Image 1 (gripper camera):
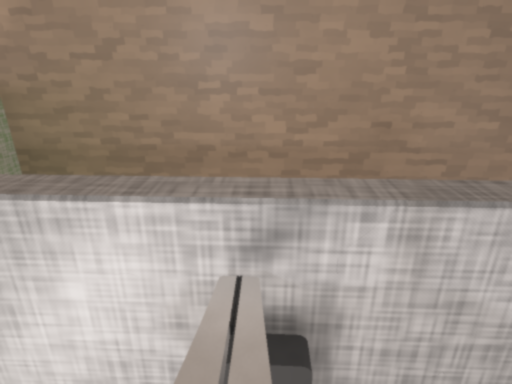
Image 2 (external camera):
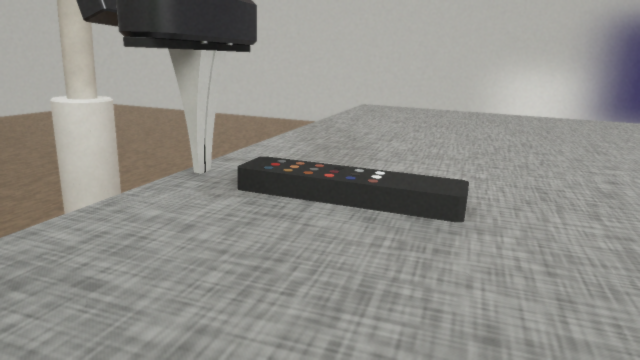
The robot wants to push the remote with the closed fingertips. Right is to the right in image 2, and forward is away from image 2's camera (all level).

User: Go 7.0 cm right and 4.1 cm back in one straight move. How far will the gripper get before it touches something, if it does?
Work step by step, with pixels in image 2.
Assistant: Path of the gripper's tip: (202, 172) to (286, 190)
Height above the table: 0.7 cm to 0.7 cm
After 3.4 cm, a finger hits the remote at (238, 165).
Answer: About 3.4 cm
